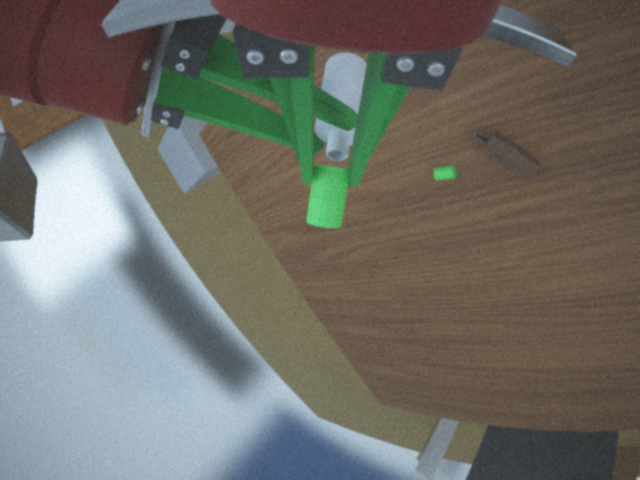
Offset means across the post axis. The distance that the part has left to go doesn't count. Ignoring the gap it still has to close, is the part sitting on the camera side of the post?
Yes

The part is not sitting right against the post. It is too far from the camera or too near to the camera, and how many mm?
Too near to the camera, by 10 mm.

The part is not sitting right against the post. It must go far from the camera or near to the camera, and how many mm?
Far from the camera, by 10 mm.

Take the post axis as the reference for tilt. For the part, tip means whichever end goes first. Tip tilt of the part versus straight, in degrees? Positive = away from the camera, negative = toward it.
-30°

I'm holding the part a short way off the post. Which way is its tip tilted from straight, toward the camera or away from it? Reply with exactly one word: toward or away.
toward

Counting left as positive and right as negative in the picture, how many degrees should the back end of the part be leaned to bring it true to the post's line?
-2°

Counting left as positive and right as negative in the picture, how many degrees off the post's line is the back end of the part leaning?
2°

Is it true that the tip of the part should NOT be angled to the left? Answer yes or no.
no

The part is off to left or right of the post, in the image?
Left

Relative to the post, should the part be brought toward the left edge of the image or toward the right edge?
It should be brought toward the right edge.

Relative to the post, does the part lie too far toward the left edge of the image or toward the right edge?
It lies too far toward the left edge.
